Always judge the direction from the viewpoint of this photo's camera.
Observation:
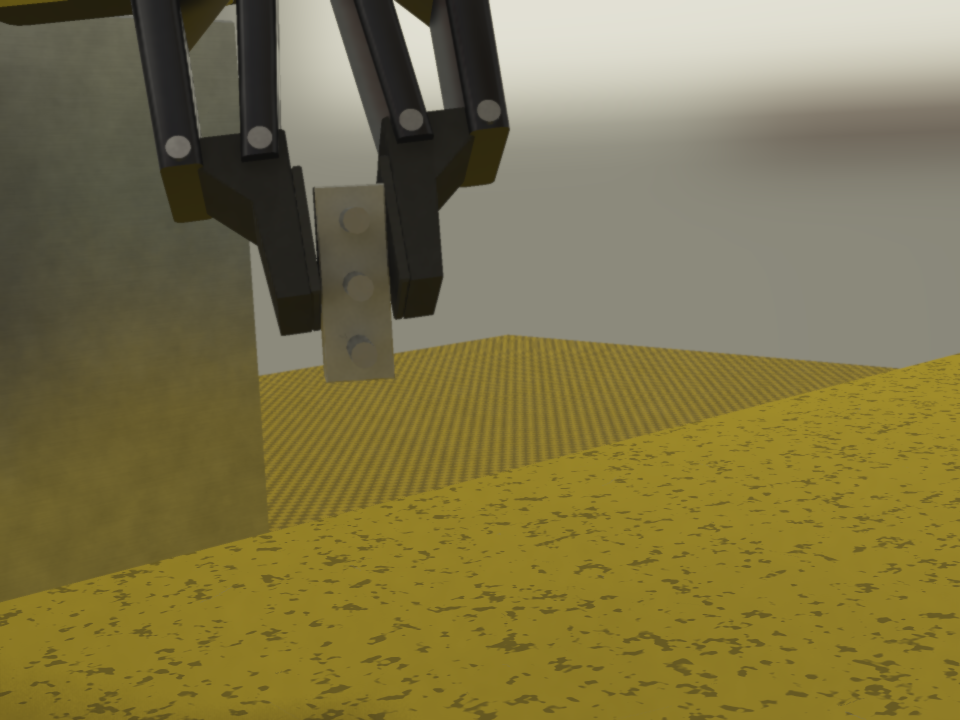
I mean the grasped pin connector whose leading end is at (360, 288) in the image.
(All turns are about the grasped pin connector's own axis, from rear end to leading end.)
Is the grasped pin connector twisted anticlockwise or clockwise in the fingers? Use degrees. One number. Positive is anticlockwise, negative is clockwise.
-4
